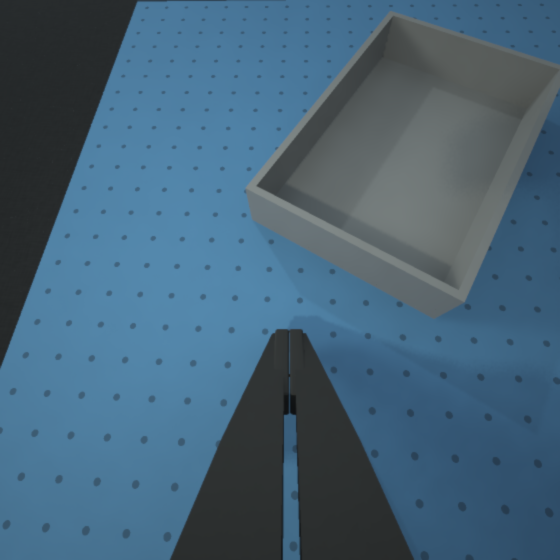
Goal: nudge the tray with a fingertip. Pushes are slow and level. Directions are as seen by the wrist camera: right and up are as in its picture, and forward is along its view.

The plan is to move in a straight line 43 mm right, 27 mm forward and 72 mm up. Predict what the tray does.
It slides along with almost no turn.
